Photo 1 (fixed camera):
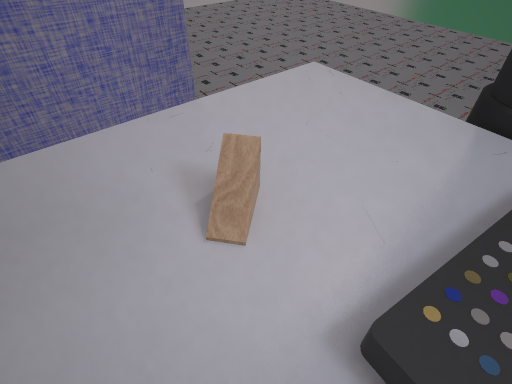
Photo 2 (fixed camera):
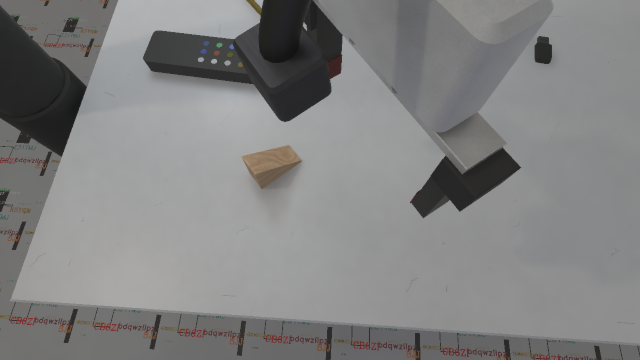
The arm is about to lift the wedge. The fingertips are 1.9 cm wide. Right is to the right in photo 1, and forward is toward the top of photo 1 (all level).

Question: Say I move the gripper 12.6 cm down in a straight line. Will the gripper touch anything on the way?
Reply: No.
